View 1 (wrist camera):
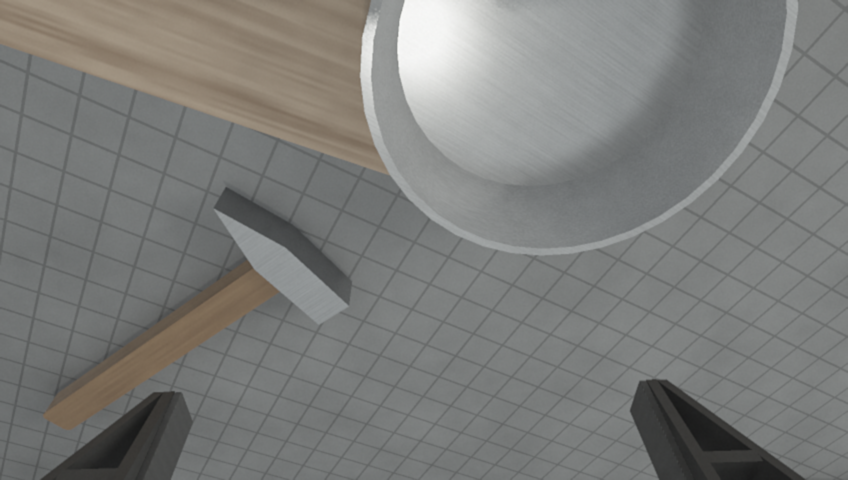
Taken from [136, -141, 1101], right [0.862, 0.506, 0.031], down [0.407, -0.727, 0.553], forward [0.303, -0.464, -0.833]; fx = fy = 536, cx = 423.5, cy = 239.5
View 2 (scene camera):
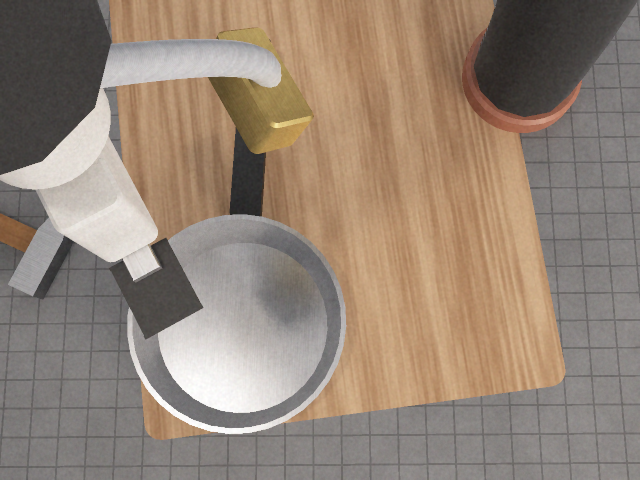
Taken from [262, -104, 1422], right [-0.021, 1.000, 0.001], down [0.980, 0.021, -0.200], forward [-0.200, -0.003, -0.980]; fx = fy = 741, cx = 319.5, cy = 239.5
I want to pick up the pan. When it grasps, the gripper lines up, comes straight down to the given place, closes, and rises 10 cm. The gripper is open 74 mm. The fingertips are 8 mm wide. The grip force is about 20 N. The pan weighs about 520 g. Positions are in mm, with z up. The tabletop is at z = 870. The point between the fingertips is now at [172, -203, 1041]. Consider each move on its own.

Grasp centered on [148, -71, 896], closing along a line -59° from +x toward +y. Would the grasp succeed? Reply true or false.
false

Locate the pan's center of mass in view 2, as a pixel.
[242, 309]

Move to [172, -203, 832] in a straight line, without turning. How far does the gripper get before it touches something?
About 168 mm

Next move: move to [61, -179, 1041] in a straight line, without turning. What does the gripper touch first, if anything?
Nothing
